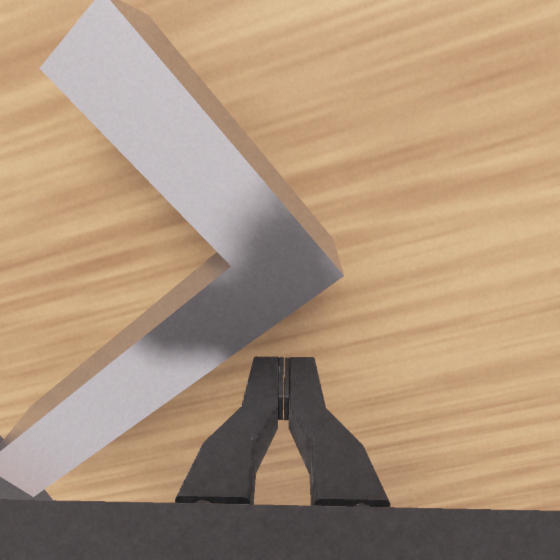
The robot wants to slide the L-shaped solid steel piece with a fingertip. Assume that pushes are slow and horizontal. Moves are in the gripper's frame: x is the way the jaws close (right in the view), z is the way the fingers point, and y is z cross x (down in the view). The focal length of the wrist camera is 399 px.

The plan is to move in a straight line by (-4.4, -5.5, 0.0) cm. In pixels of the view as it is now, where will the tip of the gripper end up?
(142, 223)

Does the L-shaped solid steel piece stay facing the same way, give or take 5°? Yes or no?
No

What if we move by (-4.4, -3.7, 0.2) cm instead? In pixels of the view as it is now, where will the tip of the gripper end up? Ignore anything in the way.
(152, 274)

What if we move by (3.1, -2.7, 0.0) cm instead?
(375, 304)

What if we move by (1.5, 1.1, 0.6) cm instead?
(321, 383)

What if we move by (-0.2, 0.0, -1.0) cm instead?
(277, 386)

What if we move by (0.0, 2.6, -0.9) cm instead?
(283, 438)
